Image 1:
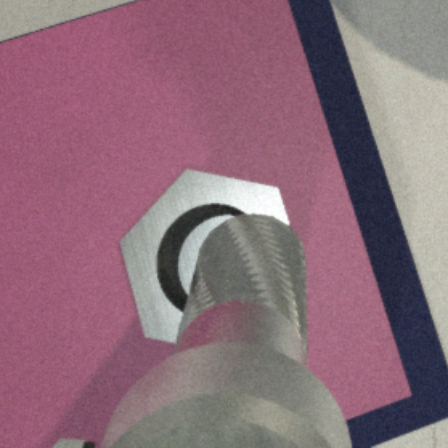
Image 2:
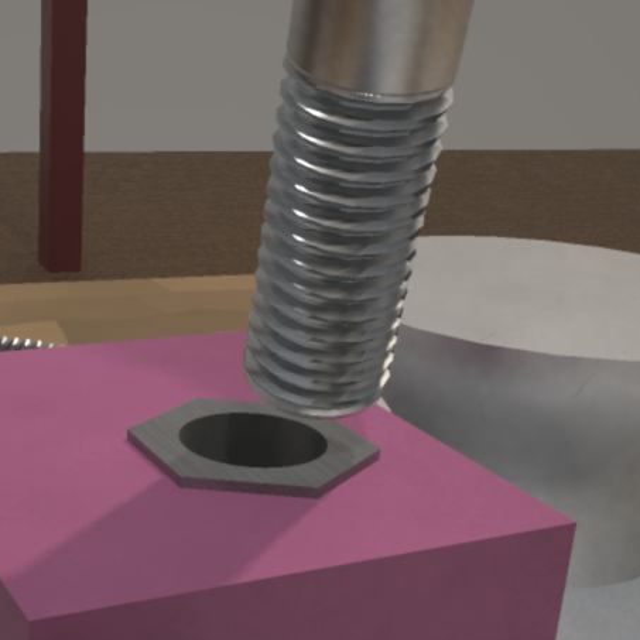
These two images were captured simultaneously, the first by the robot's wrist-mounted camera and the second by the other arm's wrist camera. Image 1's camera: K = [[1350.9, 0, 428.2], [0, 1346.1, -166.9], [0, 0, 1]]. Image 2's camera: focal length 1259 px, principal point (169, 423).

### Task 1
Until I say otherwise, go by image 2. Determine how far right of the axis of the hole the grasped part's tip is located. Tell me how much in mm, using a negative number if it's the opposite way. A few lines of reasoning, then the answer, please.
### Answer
Tip at (313, 377), hole at (252, 438)
Gap along the axis ≈ 9.4 mm
Pushed straight in, it lands at (307, 441)
Its miss has a component of 54.2 px right
Scale that way ≈ 7.26 px/mm
Offset = 54.2 / 7.26 = 7.5 mm
So: 7.5

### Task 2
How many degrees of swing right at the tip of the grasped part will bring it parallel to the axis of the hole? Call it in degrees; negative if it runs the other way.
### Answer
4

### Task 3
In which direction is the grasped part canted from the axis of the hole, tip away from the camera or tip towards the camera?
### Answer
away
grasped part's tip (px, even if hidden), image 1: (251, 265)
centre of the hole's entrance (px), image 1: (212, 260)
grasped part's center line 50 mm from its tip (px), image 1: (237, 380)
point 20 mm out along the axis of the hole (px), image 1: (206, 259)
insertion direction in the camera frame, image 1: [-0.10, 0.31, 0.95]
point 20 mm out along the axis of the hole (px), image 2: (263, 298)
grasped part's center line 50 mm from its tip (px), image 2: (379, 18)
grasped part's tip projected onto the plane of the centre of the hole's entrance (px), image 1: (253, 265)
